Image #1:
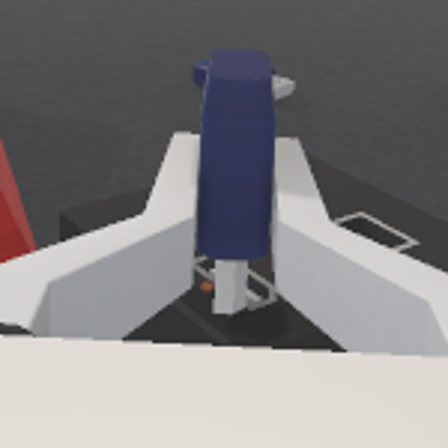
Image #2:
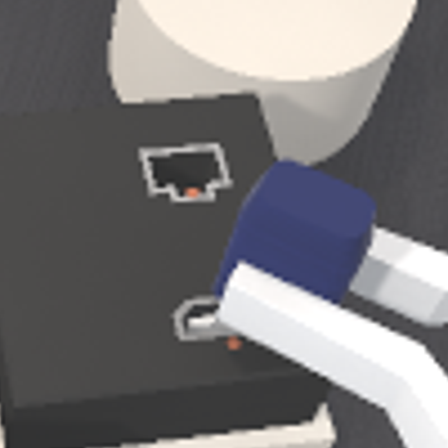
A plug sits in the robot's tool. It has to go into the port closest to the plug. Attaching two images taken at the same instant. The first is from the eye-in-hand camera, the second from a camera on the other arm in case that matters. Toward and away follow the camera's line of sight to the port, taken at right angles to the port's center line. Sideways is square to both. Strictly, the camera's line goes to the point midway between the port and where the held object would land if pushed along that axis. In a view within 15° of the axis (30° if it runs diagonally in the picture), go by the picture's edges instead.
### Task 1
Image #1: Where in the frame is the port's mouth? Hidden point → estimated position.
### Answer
(235, 278)
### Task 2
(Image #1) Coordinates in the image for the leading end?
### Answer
(229, 289)
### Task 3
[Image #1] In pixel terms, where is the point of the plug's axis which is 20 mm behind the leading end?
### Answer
(235, 161)
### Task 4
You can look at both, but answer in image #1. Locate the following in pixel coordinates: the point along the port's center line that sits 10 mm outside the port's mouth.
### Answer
(238, 218)
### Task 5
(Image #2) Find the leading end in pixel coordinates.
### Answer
(260, 331)
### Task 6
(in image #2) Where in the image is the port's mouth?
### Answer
(225, 315)
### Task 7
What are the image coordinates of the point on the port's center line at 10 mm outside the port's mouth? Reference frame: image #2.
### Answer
(238, 281)
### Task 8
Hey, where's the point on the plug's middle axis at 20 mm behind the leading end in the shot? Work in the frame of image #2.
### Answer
(291, 259)
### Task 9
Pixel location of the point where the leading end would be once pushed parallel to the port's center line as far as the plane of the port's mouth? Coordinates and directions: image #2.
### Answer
(258, 336)
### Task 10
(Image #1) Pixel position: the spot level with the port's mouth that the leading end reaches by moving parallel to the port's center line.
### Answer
(229, 299)
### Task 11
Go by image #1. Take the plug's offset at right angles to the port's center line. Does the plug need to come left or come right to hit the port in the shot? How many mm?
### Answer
Right, 0.8 mm
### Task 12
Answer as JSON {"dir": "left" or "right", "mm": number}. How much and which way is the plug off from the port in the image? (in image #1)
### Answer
{"dir": "left", "mm": 0.8}
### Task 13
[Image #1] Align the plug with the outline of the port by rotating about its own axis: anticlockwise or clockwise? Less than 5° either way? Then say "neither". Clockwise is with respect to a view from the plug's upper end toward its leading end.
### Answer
Anticlockwise
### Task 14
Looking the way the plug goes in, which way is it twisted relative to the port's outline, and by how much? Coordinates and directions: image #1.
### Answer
Clockwise, 37°
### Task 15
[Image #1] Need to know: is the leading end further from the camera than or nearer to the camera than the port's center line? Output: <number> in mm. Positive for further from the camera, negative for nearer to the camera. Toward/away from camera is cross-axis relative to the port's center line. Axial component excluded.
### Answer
-6.1
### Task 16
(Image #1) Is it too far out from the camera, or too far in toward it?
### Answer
Too far in toward the camera, 6.1 mm.
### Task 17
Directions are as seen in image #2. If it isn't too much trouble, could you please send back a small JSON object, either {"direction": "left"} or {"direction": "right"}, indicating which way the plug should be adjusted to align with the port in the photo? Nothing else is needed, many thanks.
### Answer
{"direction": "left"}
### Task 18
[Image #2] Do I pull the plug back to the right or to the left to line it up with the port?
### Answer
left
